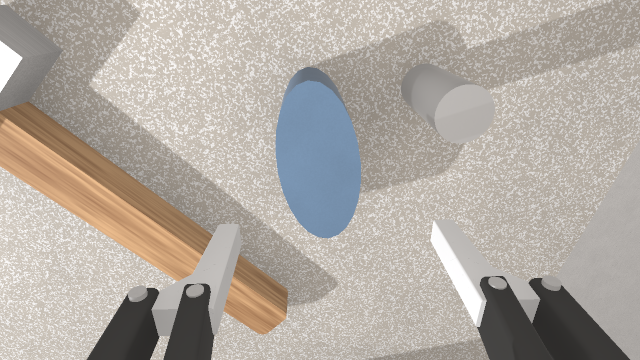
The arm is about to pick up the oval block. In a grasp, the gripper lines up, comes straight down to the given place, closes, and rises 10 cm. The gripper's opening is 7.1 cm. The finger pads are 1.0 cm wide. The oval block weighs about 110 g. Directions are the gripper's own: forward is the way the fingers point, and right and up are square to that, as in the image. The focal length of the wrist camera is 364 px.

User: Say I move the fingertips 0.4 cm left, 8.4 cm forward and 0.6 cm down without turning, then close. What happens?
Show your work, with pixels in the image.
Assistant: Open fingertips: (257, 162) and (378, 160)
Their height above the table: 1.3 cm
Way in: clear.
The fingers overlap it by 2.8 cm from their tips.
Width at the pads: 4.1 cm
Once gripped, the pads press on it about 5° from head-on.
Weight: about 110 g
Center of mass: (317, 152), 0.8 cm horizontally from the middle of where it's gripped
The pads can hold that.
Answer: It's held firmly, and lifts cleanly.

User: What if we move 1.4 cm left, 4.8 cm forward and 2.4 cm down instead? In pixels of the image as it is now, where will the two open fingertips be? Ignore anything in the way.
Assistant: (232, 221) and (369, 218)

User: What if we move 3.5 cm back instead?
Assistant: (220, 305) and (469, 298)
